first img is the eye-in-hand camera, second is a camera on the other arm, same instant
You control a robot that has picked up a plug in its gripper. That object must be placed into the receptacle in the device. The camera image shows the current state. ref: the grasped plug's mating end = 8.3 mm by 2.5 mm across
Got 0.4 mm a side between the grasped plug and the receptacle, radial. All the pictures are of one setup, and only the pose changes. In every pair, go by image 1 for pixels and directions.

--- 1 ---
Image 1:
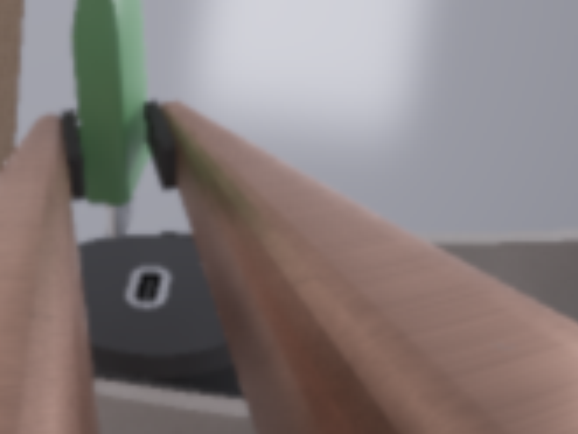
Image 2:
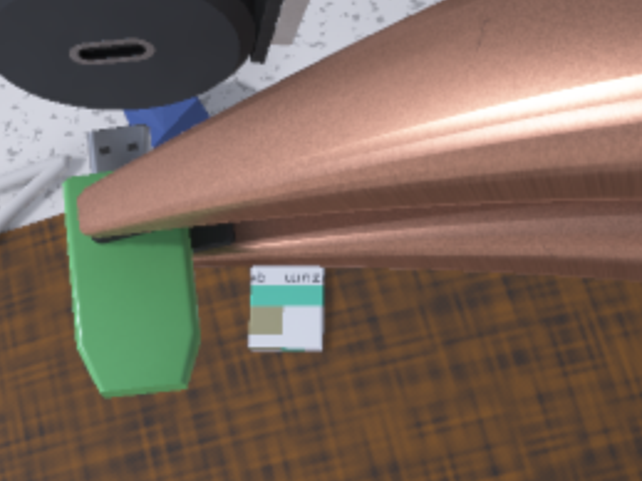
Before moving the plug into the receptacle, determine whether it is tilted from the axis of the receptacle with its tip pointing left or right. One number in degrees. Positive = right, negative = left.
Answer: 6

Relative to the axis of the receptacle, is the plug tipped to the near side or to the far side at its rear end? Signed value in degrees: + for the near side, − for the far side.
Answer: 5

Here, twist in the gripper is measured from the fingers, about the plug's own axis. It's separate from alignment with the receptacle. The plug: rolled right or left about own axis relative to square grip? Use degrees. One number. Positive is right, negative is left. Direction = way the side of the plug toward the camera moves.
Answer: -20

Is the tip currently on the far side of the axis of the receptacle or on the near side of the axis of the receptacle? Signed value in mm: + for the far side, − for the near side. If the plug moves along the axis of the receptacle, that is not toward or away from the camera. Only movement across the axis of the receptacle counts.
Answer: 0.5
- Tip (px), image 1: [121, 222]

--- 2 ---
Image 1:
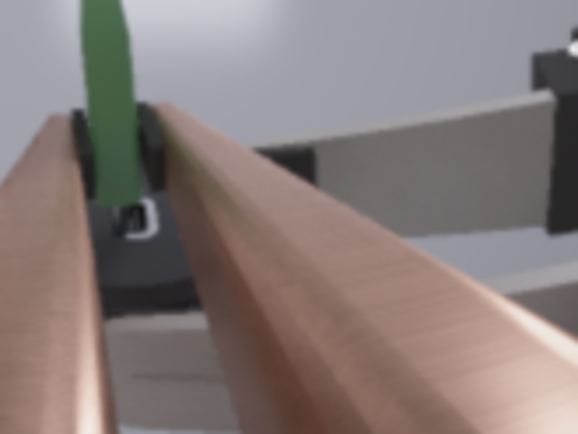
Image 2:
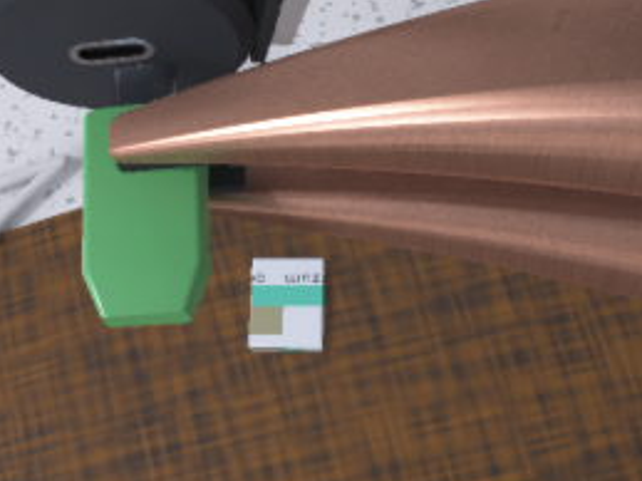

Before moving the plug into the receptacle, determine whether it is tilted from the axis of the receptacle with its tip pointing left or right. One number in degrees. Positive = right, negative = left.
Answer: 1

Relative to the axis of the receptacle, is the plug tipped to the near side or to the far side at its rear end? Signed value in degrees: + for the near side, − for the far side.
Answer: 1

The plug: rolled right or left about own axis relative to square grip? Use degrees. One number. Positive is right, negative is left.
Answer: -3

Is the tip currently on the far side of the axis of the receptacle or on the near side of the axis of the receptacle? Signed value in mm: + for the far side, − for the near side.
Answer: -3.9
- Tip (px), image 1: [121, 222]

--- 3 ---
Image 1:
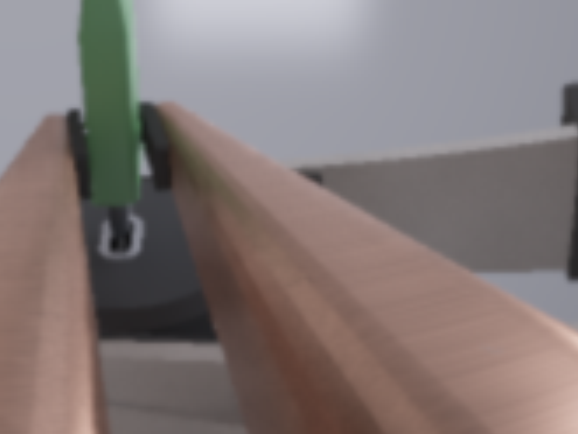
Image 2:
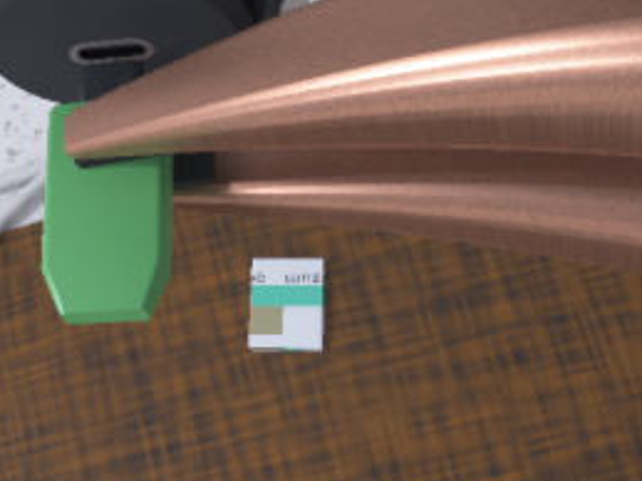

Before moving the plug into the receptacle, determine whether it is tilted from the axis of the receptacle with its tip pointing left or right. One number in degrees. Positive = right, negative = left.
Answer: 0

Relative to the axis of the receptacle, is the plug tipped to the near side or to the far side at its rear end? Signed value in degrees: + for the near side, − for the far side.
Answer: 0

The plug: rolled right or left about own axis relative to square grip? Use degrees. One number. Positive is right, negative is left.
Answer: -11

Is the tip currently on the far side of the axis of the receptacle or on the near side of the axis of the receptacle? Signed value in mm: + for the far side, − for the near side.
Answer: 0.0
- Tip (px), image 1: [120, 223]

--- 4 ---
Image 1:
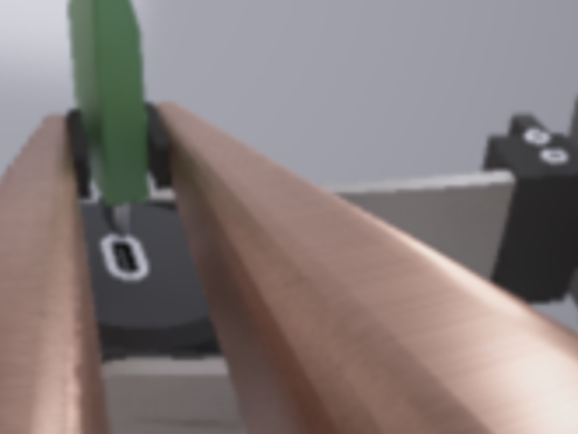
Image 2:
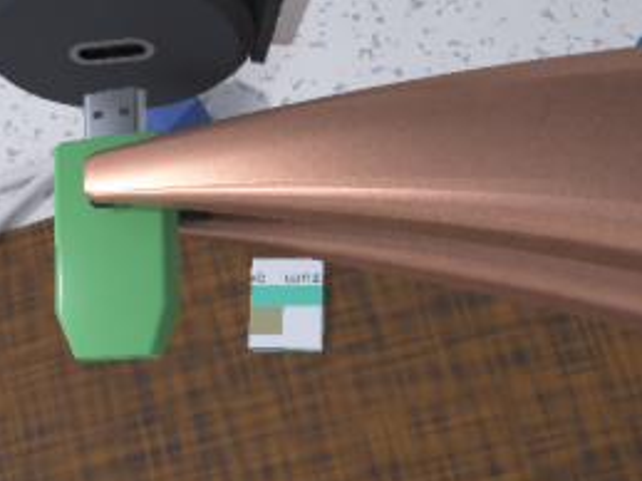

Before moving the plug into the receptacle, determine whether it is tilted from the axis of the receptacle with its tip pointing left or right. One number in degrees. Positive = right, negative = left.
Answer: 10

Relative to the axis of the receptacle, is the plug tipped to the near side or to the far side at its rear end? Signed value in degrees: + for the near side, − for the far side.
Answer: 2

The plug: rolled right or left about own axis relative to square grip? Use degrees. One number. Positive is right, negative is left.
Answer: 10

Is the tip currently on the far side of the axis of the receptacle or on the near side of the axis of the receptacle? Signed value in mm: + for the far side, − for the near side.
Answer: -0.4
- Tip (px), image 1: [116, 223]

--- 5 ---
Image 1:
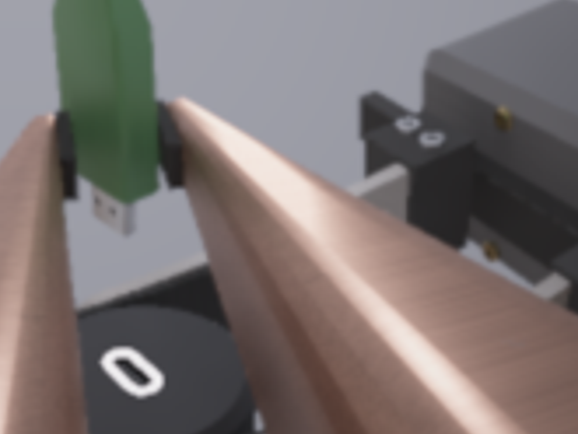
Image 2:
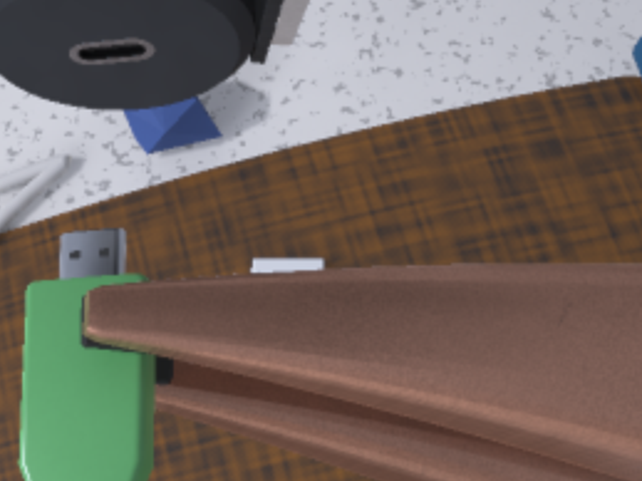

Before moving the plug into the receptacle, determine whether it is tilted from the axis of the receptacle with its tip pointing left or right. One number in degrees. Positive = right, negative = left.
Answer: 0

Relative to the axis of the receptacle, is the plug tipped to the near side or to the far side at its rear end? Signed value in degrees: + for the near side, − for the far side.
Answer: 0

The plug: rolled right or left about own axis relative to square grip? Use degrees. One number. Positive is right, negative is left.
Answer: 29

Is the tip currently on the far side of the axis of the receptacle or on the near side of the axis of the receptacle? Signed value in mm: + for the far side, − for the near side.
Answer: 1.3
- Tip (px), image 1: [114, 223]

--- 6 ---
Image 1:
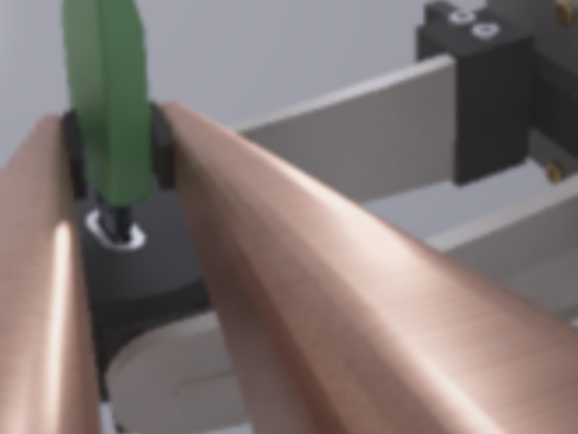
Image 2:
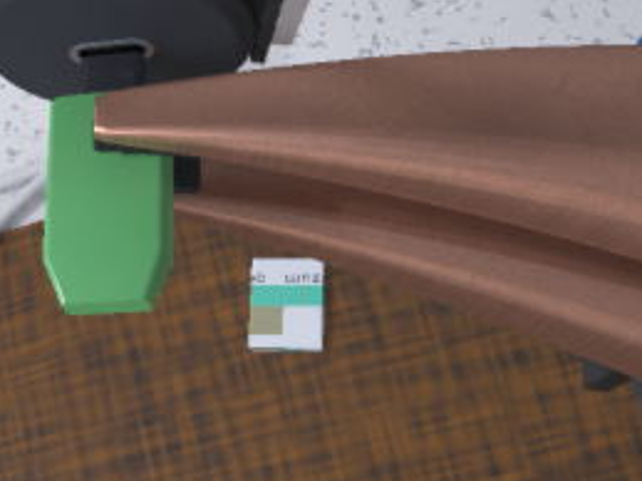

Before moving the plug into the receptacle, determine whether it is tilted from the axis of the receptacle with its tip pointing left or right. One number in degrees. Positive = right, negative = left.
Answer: 0

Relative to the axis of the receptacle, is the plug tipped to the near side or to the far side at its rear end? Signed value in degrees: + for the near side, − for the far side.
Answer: 0

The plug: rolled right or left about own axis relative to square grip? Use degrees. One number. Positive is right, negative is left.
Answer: 17

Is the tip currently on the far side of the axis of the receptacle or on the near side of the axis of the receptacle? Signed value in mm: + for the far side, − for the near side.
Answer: -0.2
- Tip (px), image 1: [115, 223]
